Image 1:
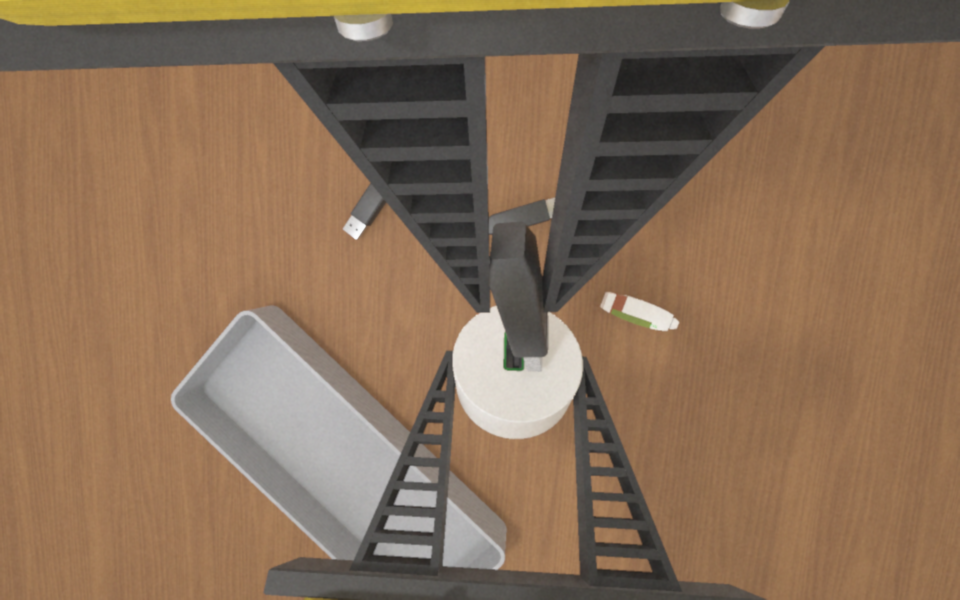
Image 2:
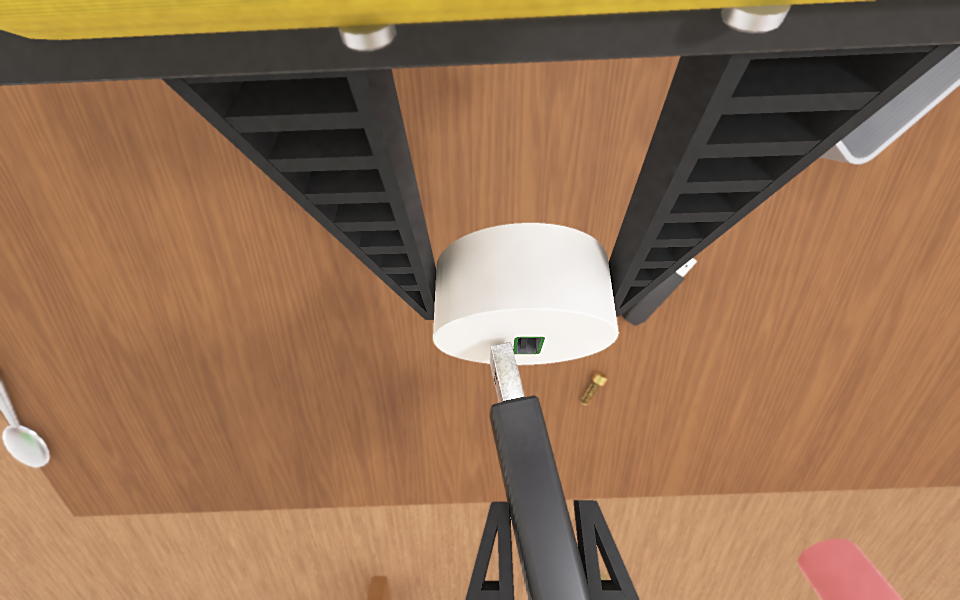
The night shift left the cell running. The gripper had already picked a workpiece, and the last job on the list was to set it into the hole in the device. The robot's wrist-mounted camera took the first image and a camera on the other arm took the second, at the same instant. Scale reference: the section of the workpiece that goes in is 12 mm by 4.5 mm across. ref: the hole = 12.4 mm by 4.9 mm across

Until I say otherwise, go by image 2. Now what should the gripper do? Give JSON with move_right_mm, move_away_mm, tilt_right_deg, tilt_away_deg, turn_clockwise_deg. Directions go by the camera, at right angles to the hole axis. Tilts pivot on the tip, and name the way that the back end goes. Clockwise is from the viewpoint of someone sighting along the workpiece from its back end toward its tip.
{"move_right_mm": 6.5, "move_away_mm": 2.0, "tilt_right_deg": -12, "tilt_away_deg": 0, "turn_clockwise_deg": -3}
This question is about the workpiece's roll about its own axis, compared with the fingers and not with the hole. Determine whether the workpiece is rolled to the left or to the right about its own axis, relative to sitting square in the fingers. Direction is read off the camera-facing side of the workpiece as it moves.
right
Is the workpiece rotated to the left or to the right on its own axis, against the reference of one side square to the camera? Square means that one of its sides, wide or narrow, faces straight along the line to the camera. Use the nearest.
right
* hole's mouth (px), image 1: (513, 350)
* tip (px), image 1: (535, 353)
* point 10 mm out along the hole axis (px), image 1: (515, 335)
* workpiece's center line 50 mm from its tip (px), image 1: (510, 250)
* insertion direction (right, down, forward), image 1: [0.01, 0.55, 0.84]
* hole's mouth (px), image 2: (528, 346)
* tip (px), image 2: (499, 351)
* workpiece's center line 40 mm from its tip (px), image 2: (547, 555)
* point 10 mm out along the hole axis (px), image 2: (530, 389)
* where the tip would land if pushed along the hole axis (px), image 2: (499, 344)
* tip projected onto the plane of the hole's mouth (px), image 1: (534, 356)
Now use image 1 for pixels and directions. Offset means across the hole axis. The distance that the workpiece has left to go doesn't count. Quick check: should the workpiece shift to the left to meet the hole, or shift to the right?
It should shift to the left.
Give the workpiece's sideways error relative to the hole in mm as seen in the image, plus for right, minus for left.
+6.8 mm
